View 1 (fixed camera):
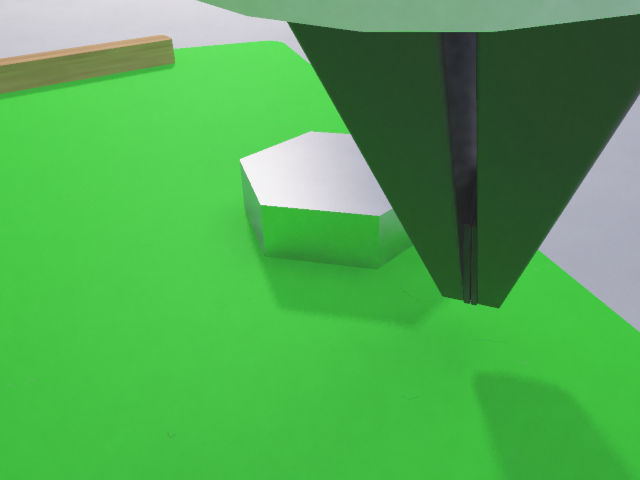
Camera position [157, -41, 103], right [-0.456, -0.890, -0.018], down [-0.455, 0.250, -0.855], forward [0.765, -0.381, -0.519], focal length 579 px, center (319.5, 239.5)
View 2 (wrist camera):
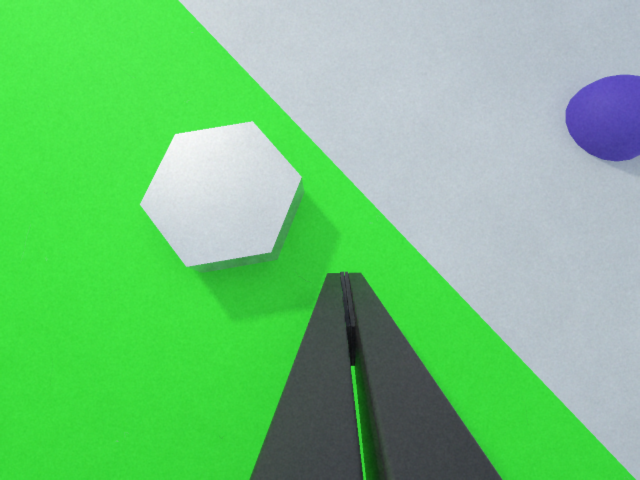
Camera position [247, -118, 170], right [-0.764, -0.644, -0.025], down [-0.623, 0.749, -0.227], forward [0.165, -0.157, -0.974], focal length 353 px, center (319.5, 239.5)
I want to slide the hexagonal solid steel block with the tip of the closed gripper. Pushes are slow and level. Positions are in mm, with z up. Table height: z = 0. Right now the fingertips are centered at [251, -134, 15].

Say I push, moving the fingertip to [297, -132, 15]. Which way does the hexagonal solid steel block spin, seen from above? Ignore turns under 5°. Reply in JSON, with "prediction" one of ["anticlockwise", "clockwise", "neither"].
{"prediction": "neither"}
